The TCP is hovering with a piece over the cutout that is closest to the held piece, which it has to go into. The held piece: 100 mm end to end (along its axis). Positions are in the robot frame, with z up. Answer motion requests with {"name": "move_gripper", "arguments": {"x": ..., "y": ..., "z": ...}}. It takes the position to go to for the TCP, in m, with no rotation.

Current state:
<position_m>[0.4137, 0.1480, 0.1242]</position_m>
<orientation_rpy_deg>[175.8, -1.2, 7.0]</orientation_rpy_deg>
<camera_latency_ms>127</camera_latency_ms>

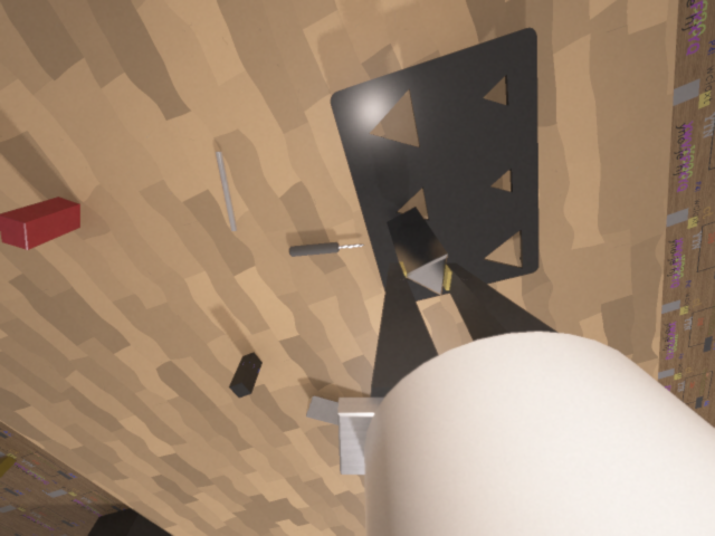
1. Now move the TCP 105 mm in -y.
{"name": "move_gripper", "arguments": {"x": 0.4137, "y": 0.0430, "z": 0.1242}}
